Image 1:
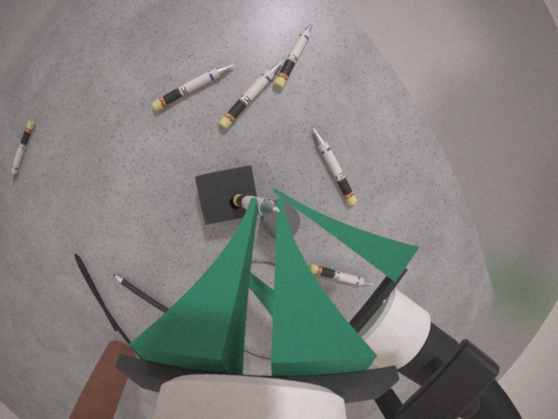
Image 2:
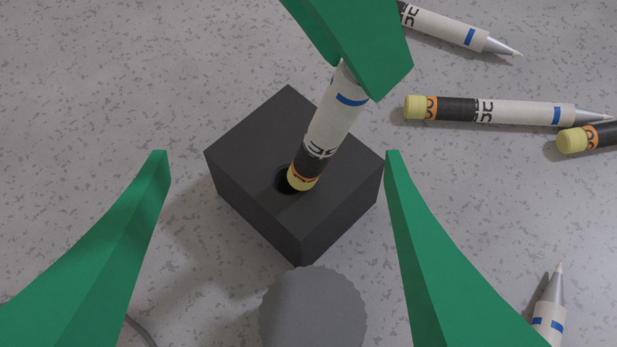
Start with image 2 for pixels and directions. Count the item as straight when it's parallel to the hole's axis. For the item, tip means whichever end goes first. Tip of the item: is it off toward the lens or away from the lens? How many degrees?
Away from the lens, 9.1°
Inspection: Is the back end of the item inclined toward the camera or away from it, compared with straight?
The back end is inclined 9.1° toward the camera.
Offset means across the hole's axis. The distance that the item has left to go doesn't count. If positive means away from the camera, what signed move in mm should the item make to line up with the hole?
+1.1 mm
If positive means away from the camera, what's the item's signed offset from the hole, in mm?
-1.1 mm
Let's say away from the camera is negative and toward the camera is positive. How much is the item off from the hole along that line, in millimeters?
+1.1 mm
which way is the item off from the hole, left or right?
right
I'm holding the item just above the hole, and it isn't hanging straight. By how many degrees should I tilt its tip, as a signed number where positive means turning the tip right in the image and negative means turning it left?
11.6°
